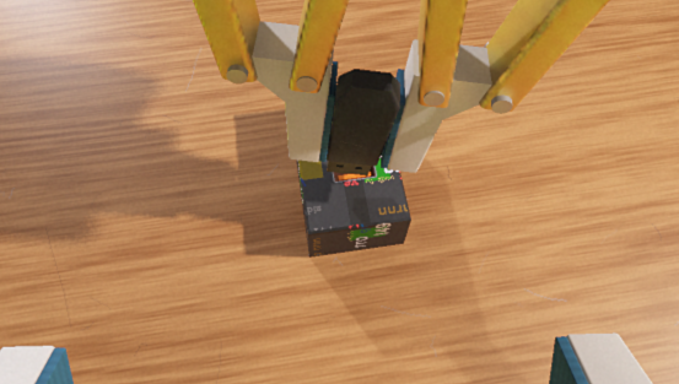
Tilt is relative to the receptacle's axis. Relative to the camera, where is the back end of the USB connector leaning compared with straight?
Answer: Toward the camera

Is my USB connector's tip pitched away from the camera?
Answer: Yes.

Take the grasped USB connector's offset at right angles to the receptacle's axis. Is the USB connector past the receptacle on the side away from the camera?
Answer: No

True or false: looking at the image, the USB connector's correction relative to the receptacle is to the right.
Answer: True

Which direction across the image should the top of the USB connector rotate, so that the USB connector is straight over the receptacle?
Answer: Left

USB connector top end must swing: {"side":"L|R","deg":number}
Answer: {"side":"L","deg":4}

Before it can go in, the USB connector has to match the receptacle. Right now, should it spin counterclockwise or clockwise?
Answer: counterclockwise
